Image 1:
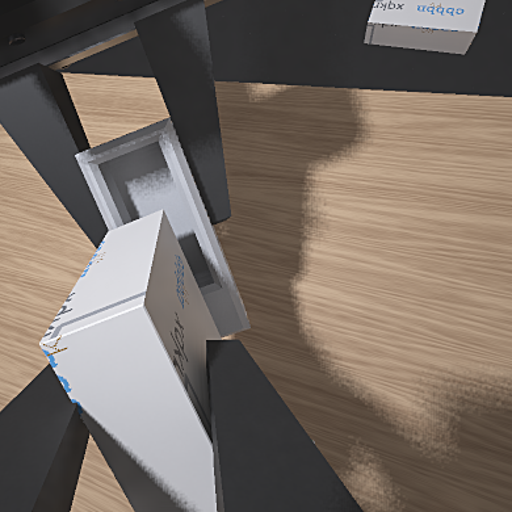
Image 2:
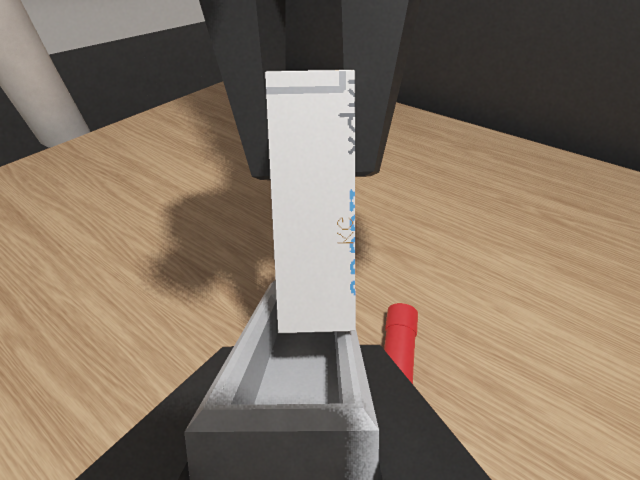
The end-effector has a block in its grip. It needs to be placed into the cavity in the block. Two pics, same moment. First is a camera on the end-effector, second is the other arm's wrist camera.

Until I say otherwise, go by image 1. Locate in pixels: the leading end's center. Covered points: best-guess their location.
[167, 286]
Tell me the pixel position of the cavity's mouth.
[157, 227]
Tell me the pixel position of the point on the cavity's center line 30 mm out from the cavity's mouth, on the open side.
[149, 263]
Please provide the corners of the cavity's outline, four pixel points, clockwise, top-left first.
[95, 165], [157, 141], [215, 285], [157, 305]
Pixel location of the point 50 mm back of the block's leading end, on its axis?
[156, 392]
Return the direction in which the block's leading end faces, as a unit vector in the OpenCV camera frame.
[0.00, -0.23, 0.97]
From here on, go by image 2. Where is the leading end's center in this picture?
[316, 296]
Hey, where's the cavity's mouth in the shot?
[298, 329]
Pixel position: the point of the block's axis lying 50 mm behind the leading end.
[312, 145]
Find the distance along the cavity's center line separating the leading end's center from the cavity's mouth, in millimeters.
2.0 mm
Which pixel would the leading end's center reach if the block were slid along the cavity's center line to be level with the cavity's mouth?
[316, 302]
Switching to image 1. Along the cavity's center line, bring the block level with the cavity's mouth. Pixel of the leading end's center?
[167, 284]
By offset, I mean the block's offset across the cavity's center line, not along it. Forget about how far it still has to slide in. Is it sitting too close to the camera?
No
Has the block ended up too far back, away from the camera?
Yes
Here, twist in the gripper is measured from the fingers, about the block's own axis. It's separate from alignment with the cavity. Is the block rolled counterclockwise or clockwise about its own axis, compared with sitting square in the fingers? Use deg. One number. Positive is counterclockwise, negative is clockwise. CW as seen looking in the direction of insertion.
22
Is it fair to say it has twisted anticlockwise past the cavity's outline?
Yes
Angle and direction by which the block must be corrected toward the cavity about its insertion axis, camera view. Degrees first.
2° clockwise
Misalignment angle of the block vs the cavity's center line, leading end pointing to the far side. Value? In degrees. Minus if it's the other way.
0
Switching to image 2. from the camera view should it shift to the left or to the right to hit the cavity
to the left
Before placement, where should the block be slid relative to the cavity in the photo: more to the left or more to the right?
It should be slid more to the left.
